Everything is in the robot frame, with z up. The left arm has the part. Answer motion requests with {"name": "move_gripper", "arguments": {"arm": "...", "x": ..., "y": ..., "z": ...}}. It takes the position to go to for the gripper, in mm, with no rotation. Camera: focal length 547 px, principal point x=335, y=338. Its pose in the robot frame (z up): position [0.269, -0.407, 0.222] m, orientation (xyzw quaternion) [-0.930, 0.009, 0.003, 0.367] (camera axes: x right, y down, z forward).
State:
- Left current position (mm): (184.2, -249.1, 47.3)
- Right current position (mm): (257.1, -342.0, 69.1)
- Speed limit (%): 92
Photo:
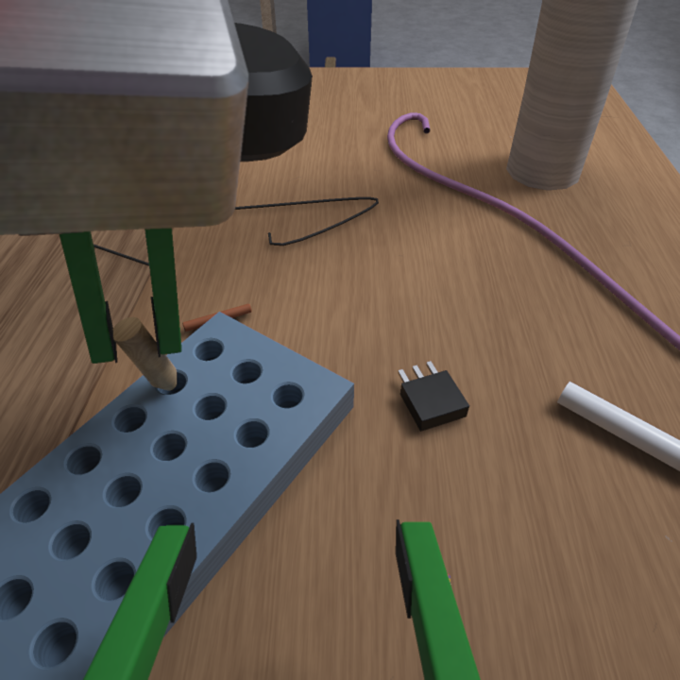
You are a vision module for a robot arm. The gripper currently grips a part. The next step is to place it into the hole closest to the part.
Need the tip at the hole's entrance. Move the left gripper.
{"name": "move_gripper", "arguments": {"arm": "left", "x": 183.8, "y": -246.4, "z": 46.5}}
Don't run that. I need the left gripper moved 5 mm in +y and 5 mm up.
{"name": "move_gripper", "arguments": {"arm": "left", "x": 184.2, "y": -244.1, "z": 52.3}}
